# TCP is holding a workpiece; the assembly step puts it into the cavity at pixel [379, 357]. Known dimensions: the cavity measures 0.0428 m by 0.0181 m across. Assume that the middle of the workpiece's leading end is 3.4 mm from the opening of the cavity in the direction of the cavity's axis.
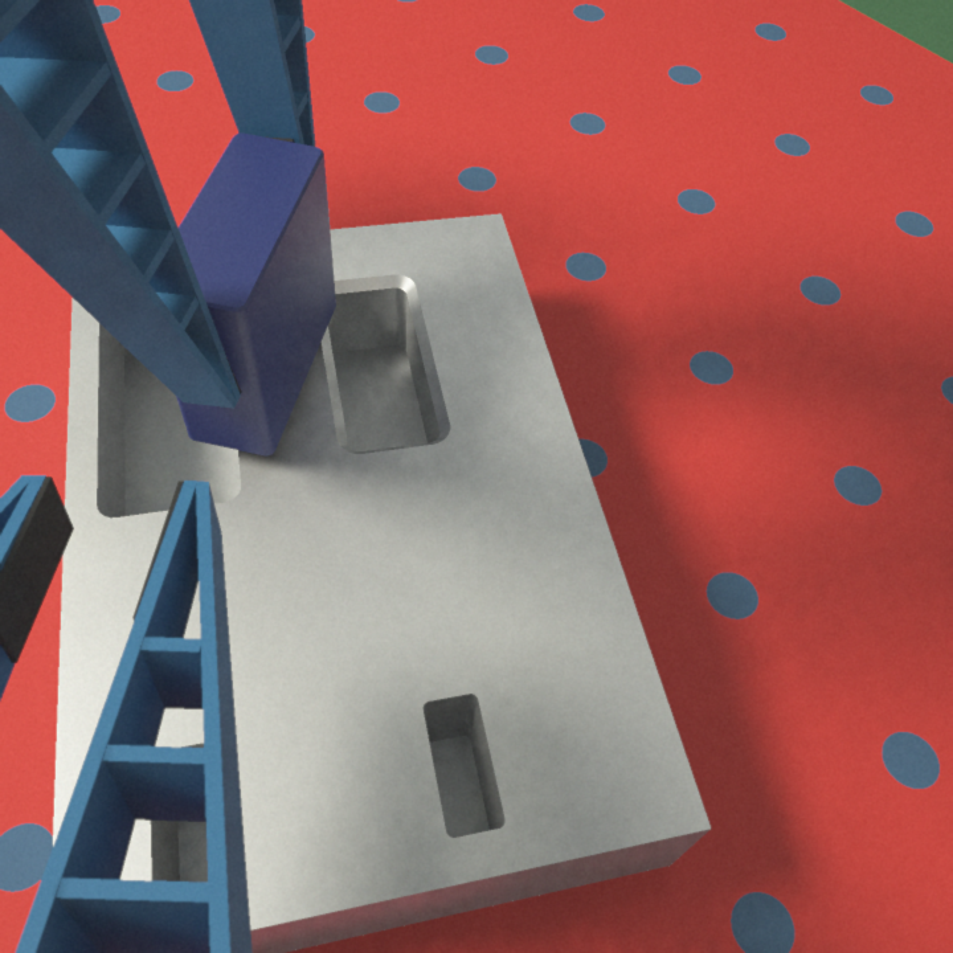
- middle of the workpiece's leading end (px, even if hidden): (267, 367)
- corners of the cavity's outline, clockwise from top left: (322, 288), (404, 280), (442, 434), (349, 447)
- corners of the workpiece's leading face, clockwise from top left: (263, 289), (335, 304), (271, 456), (189, 438)
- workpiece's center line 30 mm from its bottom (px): (245, 250)
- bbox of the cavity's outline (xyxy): [322, 280, 442, 447]
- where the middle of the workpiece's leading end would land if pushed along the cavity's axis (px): (269, 378)
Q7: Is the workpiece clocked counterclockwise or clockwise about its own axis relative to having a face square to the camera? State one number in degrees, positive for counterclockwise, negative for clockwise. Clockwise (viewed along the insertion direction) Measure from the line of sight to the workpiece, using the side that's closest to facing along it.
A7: -27
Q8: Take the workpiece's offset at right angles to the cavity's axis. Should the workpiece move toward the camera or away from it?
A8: away
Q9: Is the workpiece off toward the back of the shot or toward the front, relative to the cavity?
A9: Toward the front
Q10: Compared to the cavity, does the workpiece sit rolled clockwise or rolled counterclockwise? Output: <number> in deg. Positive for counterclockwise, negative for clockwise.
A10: -24
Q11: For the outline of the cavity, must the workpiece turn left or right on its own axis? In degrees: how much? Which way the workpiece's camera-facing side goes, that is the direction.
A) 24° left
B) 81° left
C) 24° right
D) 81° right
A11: C
